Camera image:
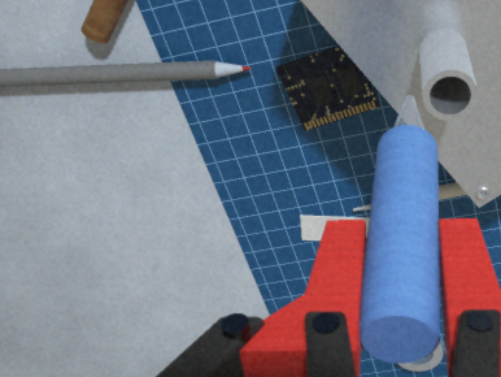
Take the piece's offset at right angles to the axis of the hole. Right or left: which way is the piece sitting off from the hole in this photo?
left
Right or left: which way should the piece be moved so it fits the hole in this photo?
right
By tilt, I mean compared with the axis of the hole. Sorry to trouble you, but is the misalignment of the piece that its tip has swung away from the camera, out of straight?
No
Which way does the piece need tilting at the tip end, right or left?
Left
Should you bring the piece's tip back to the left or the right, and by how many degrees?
The left, 3°
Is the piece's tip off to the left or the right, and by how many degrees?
The right, 3°
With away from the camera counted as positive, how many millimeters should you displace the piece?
4.4 mm
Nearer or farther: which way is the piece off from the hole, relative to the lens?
Nearer
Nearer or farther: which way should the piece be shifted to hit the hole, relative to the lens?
Farther
